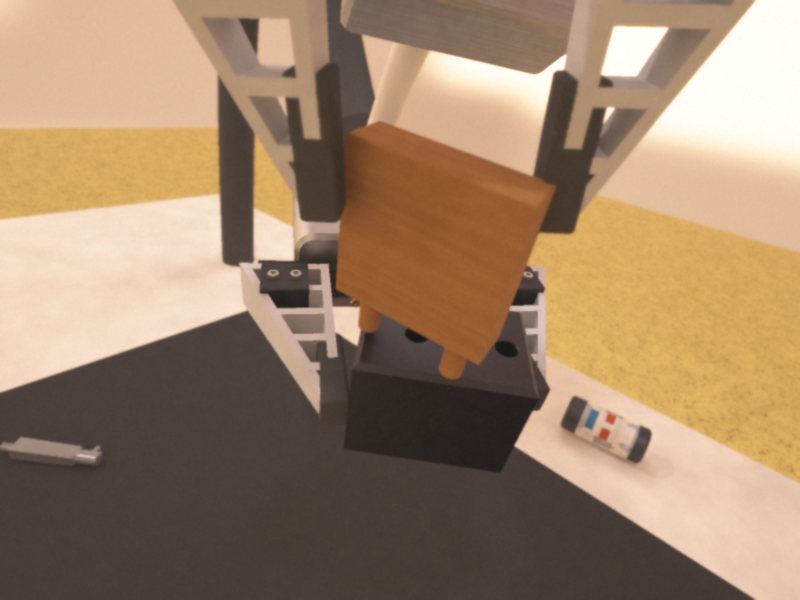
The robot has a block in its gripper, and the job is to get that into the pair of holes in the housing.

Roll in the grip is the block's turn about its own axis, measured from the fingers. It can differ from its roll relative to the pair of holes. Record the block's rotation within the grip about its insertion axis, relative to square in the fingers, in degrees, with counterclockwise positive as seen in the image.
-28°
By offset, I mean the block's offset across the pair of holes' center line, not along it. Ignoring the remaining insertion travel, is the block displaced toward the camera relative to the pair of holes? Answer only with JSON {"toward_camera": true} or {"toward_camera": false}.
{"toward_camera": true}
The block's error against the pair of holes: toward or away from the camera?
Toward
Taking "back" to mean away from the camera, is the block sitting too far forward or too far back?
too far forward
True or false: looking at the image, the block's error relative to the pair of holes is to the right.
False
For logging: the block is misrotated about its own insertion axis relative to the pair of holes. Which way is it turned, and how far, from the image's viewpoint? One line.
clockwise 28 degrees
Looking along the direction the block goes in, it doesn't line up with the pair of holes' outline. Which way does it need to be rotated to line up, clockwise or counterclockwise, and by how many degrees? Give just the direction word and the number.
counterclockwise 28
